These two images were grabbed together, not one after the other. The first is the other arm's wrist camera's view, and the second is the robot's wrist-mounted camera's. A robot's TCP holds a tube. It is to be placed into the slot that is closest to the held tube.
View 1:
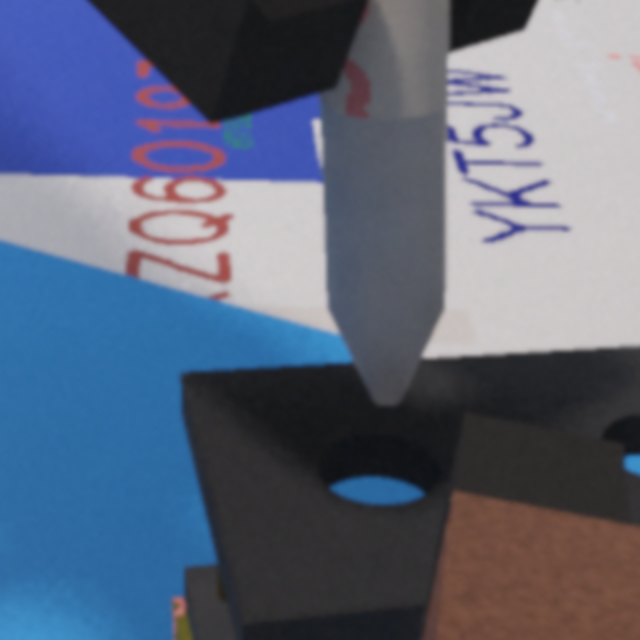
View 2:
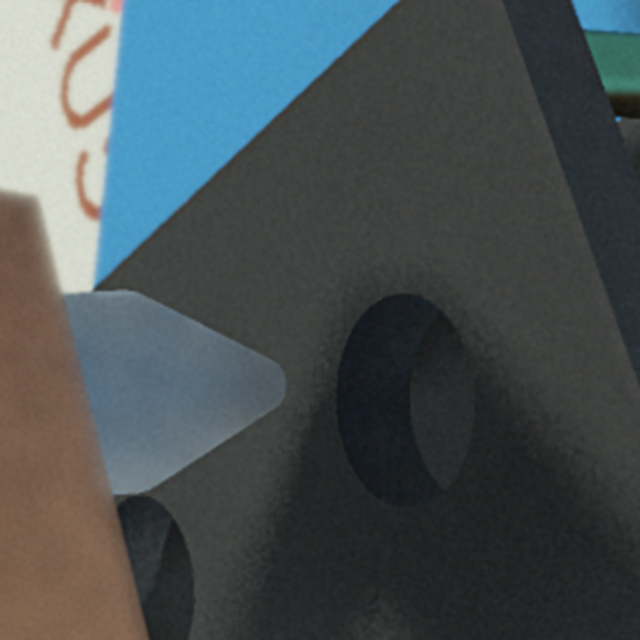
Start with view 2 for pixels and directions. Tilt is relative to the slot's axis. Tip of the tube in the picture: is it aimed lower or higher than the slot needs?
higher
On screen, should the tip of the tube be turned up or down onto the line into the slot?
down
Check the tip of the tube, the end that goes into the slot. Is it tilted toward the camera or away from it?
Away from it
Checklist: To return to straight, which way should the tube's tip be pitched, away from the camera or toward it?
The tip should be pitched 5° toward the camera.
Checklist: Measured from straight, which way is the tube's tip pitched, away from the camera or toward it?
The tip is pitched 5° away from the camera.
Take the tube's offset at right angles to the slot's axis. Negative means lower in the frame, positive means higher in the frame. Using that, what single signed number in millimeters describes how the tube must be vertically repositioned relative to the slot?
-1 mm
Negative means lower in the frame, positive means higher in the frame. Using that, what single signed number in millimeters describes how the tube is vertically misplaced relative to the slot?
+1 mm
